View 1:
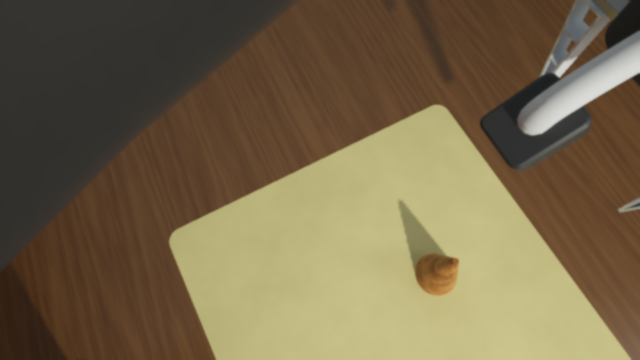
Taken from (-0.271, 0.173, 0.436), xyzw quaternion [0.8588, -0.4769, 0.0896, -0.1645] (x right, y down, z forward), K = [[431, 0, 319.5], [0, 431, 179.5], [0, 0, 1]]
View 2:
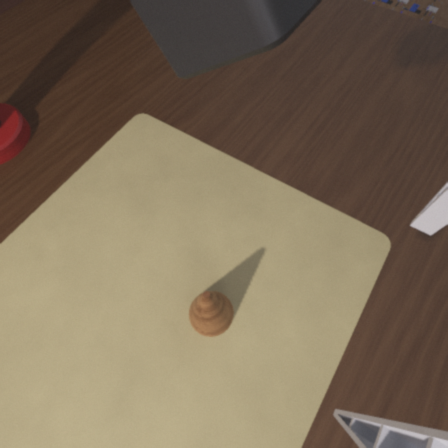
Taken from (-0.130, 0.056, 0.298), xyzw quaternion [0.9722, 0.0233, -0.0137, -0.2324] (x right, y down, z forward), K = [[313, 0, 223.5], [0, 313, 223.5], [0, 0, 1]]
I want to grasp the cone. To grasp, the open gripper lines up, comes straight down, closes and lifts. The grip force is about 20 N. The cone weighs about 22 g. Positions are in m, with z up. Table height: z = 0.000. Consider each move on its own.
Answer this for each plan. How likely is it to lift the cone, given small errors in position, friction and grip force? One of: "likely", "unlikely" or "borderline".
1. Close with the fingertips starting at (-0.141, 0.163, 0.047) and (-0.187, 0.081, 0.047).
unlikely
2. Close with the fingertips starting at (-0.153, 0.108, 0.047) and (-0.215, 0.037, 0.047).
unlikely
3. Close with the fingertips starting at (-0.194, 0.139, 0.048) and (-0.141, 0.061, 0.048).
unlikely
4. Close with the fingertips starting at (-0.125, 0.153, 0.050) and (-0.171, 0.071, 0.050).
likely
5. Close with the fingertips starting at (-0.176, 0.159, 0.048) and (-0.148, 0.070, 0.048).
unlikely
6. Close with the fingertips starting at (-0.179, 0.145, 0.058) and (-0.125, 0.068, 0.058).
borderline
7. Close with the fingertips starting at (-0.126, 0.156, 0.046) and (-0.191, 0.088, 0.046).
unlikely
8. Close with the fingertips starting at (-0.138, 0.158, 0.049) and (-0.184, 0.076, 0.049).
unlikely
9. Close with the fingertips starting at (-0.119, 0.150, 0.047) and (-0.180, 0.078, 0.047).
likely
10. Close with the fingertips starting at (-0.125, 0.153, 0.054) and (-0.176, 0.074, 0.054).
likely
